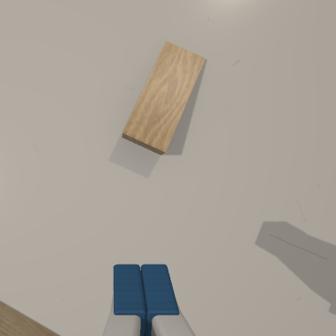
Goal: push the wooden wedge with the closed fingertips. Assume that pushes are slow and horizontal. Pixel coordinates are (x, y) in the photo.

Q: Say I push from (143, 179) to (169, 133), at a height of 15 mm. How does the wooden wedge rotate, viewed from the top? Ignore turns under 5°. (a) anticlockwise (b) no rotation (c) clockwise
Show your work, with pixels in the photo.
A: In the photo, it goes mostly up.
The center of mass is at (158, 108).
The push's line passes right of the center of mass.
Pushing up, right of the center of mass, turns it counterclockwise.
Answer: a
